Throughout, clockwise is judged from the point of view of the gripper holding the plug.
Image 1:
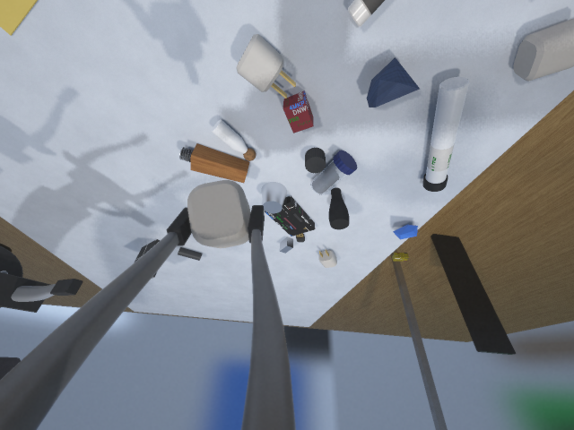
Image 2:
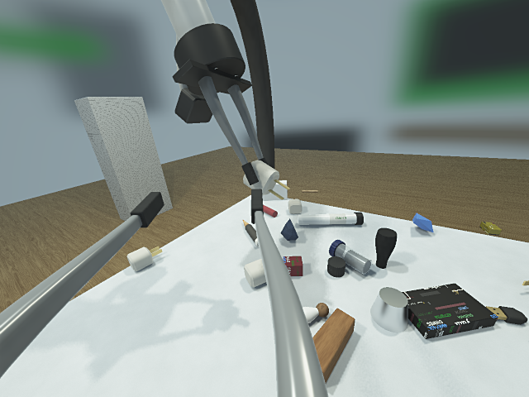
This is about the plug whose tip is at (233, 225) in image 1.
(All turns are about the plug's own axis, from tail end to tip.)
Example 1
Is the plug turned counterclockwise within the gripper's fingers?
Yes
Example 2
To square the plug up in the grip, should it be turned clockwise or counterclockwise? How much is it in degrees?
10 degrees clockwise
